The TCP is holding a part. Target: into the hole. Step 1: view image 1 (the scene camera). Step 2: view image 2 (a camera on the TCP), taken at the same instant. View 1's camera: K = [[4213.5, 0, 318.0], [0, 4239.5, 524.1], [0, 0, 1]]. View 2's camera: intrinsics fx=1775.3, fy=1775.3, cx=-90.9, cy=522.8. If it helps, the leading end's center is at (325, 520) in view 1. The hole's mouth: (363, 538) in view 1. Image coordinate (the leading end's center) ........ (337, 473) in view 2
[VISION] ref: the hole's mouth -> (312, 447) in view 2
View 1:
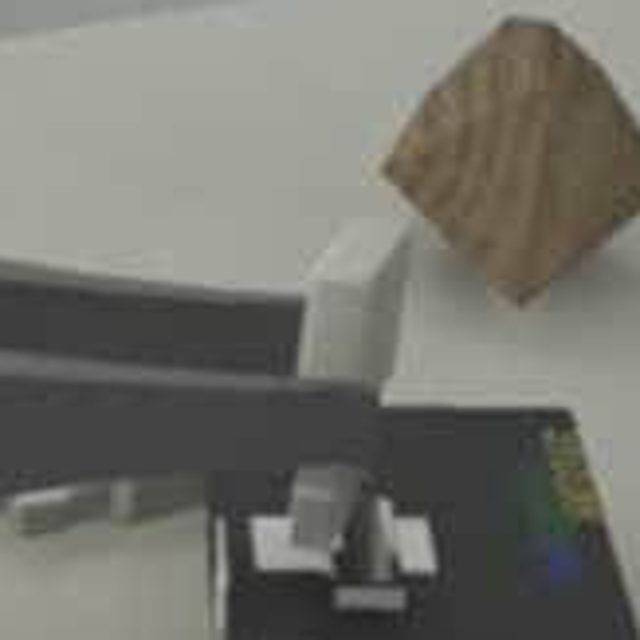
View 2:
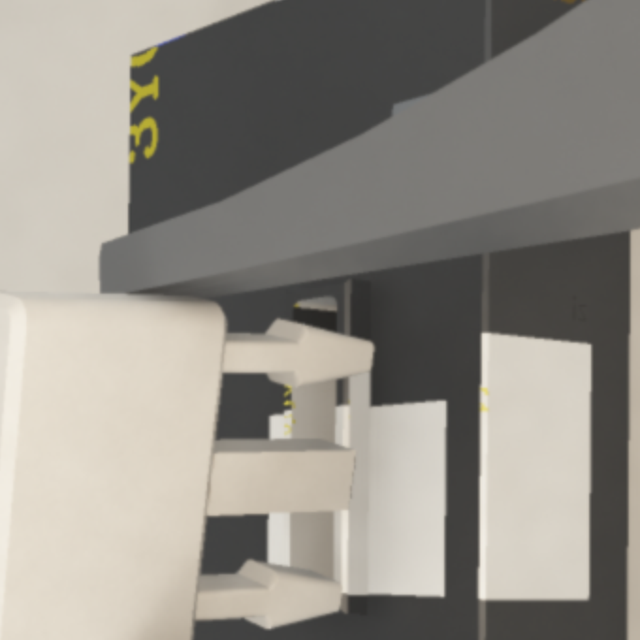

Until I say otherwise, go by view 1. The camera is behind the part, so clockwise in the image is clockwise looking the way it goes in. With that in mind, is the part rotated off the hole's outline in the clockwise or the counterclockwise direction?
It's rotated off in the clockwise direction.
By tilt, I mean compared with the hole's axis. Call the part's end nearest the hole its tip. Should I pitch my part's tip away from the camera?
Yes.
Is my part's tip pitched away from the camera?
No.
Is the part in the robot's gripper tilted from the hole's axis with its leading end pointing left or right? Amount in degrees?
left, 5.5°
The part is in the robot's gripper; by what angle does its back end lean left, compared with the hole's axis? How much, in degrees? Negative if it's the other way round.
-5.5
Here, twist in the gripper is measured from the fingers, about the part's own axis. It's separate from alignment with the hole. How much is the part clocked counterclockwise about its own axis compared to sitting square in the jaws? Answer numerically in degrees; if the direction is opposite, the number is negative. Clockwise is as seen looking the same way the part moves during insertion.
-14.0
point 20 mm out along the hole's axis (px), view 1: (369, 399)
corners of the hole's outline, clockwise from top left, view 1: (333, 496), (379, 497), (393, 581), (346, 581)
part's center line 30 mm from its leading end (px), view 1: (356, 308)
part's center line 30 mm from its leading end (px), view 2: (66, 481)
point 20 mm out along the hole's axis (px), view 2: (152, 438)
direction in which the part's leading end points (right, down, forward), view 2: [0.91, -0.03, 0.41]
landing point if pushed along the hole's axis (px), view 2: (348, 474)
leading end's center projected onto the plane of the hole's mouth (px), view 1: (325, 529)
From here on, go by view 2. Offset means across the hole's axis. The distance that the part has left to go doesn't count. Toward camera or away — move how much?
5.2 mm away from the camera.
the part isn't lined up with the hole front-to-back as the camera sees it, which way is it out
forward, toward the camera
